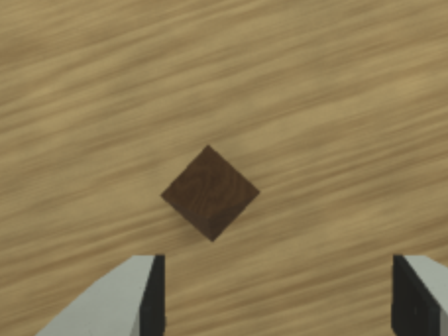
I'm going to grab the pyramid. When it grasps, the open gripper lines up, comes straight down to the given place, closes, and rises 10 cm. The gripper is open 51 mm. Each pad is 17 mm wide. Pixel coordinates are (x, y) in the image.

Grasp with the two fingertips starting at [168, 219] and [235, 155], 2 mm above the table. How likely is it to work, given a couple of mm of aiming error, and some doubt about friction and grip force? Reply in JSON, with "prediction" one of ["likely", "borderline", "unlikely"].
{"prediction": "borderline"}
